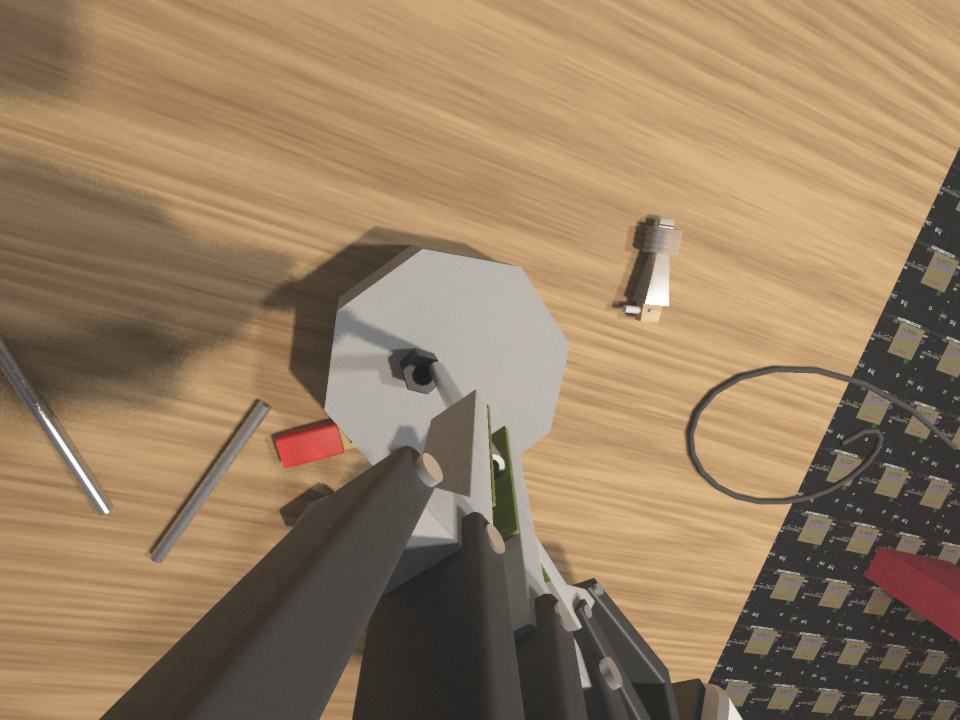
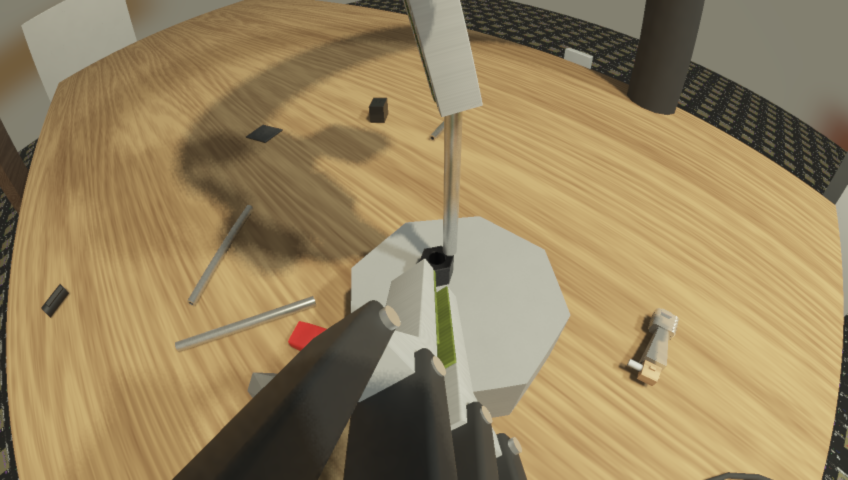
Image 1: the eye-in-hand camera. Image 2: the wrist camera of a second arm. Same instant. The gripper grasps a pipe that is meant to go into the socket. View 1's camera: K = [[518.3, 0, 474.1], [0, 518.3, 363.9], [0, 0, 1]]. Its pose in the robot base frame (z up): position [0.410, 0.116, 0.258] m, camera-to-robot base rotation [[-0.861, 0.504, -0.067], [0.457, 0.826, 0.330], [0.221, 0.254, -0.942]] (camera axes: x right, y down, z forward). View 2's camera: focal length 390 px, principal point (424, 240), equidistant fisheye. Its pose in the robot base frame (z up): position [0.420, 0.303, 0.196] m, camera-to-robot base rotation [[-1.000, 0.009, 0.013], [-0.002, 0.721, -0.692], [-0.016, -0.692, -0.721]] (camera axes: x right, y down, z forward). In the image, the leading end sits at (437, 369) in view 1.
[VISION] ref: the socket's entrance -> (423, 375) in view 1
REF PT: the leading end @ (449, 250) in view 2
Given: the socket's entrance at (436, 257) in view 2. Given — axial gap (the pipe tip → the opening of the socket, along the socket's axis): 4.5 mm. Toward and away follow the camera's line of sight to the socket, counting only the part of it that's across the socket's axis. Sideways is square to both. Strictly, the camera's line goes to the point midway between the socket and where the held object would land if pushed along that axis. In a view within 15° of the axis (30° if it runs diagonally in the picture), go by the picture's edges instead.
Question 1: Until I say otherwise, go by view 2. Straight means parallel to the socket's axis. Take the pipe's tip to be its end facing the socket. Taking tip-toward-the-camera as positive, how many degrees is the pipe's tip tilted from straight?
3 degrees
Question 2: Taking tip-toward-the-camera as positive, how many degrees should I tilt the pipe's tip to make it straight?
-3 degrees
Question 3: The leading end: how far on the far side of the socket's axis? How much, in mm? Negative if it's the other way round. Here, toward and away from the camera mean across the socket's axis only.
0.8
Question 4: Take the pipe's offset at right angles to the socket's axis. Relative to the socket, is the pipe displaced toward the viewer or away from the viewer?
Away from the viewer
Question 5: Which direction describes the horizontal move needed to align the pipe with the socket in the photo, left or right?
Left
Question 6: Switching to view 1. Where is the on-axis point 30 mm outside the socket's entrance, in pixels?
(433, 398)
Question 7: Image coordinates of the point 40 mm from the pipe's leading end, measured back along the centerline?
(452, 397)
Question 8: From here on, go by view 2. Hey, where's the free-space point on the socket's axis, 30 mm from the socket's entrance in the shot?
(437, 210)
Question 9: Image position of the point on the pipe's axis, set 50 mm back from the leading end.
(452, 159)
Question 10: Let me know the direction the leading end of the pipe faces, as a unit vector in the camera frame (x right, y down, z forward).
[0.02, 0.73, 0.68]
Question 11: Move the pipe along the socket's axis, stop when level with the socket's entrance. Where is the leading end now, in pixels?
(449, 256)
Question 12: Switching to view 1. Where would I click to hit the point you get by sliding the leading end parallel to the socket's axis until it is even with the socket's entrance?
(435, 366)
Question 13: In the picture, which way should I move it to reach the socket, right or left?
left
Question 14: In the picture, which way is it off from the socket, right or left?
right
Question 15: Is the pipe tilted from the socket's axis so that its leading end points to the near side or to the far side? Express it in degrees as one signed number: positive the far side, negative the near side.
3
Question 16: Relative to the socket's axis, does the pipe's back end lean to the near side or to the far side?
Near side
